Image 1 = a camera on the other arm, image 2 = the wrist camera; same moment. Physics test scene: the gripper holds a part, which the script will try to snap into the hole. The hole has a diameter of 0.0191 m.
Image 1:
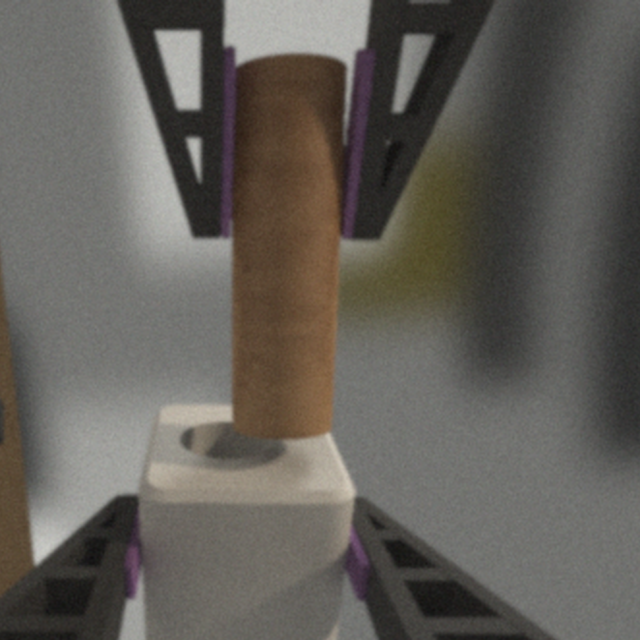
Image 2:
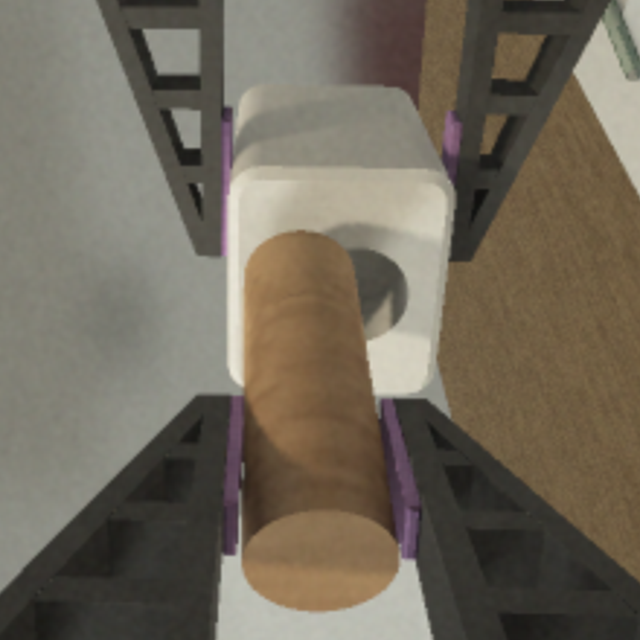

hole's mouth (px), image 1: [226, 439]
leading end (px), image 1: [281, 427]
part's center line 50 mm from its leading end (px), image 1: [287, 136]
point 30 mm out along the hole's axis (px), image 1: [229, 288]
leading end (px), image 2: [298, 277]
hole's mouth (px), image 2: [355, 296]
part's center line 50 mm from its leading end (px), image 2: [316, 502]
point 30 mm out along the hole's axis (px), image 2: [370, 389]
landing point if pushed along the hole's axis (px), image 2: [298, 263]
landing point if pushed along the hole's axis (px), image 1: [280, 452]

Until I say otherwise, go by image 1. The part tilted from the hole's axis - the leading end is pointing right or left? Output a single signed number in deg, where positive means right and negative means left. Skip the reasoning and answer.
2

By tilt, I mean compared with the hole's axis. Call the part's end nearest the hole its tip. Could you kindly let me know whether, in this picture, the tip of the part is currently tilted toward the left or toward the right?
The tip is tilted toward the right.

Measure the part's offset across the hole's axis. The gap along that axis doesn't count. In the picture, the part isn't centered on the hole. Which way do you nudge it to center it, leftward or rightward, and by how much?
Leftward, 11 mm

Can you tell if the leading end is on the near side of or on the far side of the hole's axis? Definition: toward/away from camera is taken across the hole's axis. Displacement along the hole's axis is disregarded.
near side

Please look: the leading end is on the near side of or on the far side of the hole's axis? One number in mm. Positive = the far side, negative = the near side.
-5

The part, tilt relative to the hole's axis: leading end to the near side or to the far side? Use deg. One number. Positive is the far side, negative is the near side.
-8
